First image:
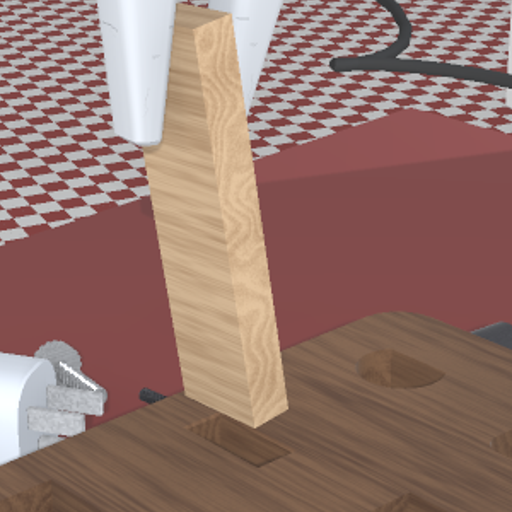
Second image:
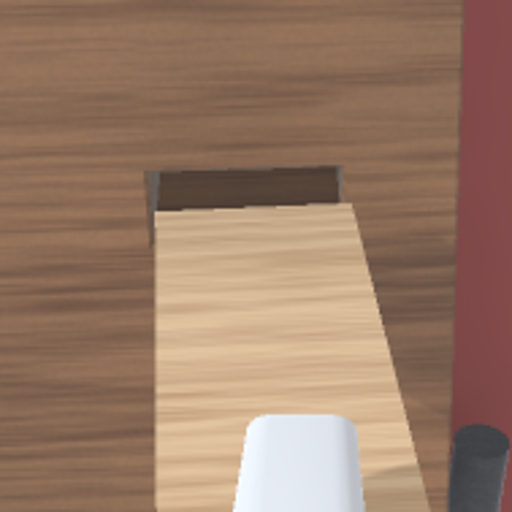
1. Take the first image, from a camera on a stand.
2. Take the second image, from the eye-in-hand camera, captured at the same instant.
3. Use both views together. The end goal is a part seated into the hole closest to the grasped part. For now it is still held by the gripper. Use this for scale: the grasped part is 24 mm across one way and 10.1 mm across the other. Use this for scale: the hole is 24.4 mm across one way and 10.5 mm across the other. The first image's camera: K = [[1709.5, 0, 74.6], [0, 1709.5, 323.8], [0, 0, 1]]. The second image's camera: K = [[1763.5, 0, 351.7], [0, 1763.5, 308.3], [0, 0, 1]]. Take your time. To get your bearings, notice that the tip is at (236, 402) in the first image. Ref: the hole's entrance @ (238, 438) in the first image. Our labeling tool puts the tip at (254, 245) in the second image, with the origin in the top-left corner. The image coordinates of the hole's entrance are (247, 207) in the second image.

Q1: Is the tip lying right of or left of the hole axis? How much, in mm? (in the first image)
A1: 1 mm left
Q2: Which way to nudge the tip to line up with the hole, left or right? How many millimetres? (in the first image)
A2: 1 mm right
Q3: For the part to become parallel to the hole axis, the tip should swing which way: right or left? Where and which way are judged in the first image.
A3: Left
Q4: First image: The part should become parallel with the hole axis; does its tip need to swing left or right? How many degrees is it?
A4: 7° left
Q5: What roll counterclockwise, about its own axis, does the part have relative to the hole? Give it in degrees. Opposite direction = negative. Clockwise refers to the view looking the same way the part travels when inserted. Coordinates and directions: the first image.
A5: -1
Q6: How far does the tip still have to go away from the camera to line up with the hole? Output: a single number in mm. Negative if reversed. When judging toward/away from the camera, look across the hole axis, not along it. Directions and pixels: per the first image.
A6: -1
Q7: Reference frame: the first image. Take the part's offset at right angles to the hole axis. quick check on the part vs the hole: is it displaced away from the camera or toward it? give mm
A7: away from the camera, 1 mm
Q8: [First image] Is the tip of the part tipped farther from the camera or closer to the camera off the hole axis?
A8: Farther
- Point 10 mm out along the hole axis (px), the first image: (238, 399)
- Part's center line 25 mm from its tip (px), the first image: (220, 305)
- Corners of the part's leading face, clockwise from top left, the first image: (185, 395), (218, 377), (288, 409), (254, 428)
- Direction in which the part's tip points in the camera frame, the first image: [0.18, 0.88, 0.45]
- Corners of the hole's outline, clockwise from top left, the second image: (148, 174), (342, 168), (343, 239), (154, 245)
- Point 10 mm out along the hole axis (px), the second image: (247, 249)
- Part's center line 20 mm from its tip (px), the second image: (264, 318)
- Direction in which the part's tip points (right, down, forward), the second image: [-0.10, -0.45, 0.89]
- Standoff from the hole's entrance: 9 mm
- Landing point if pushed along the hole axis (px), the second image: (254, 207)
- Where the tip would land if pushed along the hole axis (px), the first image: (236, 437)
